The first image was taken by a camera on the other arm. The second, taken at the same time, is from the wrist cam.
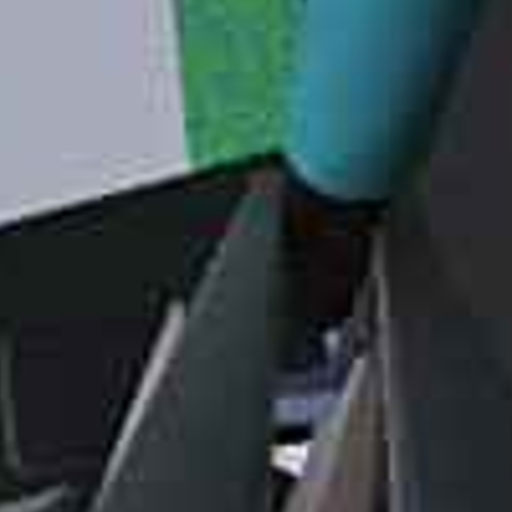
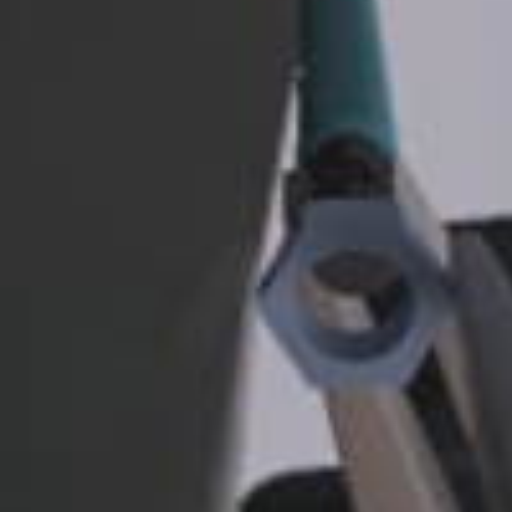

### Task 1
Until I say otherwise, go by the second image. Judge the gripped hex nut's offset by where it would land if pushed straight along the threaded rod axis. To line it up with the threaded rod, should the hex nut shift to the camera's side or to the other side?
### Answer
the other side
